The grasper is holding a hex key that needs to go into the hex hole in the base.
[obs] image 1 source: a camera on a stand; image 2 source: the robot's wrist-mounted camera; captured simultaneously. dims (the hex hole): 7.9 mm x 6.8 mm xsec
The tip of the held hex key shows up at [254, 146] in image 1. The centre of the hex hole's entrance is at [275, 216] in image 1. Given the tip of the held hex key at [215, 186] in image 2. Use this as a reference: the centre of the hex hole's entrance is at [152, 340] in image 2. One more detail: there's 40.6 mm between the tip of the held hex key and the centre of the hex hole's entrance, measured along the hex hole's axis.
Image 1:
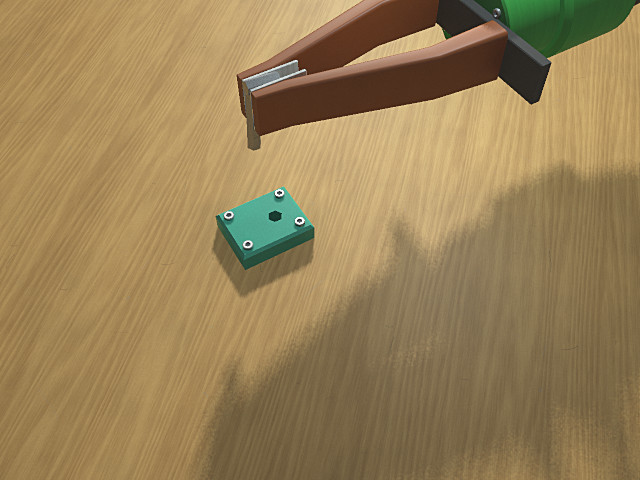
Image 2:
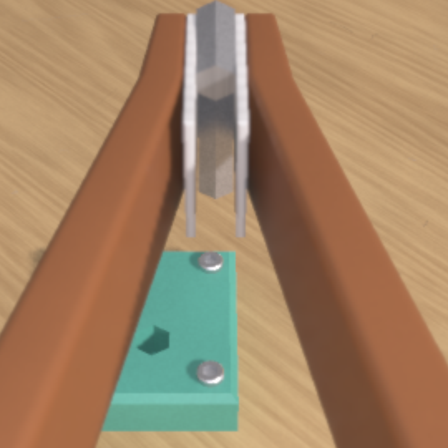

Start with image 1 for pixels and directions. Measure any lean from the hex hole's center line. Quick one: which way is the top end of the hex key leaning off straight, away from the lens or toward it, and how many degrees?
Away from the lens, 1.6°

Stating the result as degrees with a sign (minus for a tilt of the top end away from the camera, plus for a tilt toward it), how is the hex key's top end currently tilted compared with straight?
-1.6°

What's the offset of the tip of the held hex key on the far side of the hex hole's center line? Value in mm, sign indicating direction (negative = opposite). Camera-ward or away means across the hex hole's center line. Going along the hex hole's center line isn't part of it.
+11.1

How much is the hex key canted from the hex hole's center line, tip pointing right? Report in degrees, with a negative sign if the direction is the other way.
-3.8

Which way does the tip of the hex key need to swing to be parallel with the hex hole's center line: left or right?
Right
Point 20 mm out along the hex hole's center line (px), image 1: [272, 190]
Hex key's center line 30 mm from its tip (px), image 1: [252, 96]
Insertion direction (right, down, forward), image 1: [0.01, 0.61, 0.80]
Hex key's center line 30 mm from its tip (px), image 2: [215, 59]
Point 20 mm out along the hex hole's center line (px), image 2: [148, 271]
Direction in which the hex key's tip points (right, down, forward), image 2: [0.00, 0.74, 0.67]
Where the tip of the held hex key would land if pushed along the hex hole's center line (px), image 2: [215, 333]
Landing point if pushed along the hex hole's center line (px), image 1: [260, 201]
